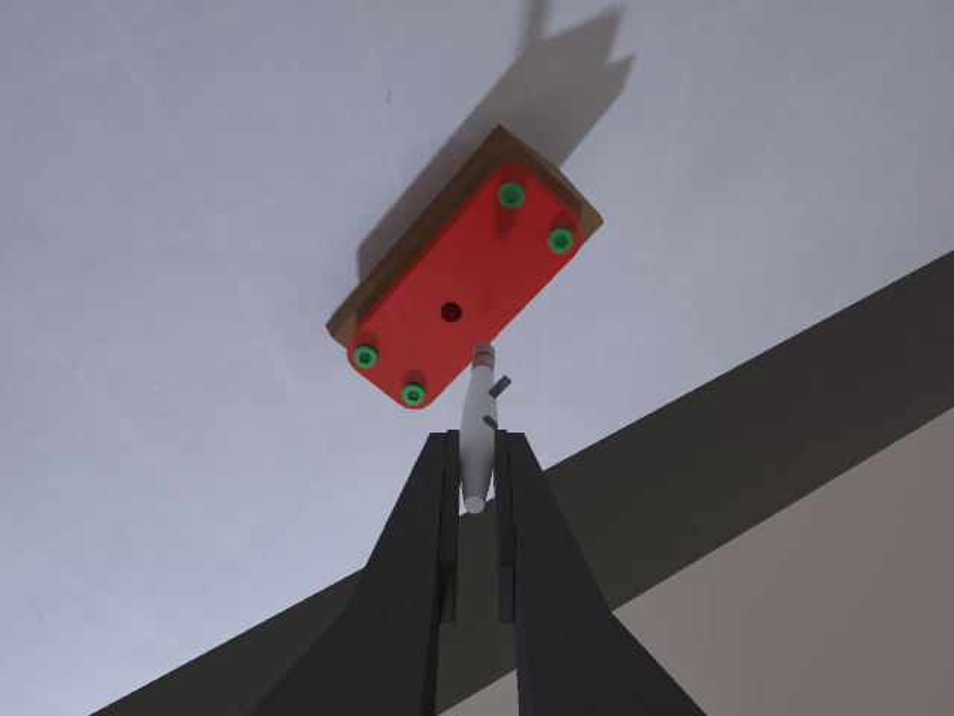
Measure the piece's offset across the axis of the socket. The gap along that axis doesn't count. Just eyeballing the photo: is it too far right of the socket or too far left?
It's too far right.
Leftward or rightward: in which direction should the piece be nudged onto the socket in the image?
Leftward
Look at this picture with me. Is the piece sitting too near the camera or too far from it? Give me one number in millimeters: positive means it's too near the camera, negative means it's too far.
-4.3 mm
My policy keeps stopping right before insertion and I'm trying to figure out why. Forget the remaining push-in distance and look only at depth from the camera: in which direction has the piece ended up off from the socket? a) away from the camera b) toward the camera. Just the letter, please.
a
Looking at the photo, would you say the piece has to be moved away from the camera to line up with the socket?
No
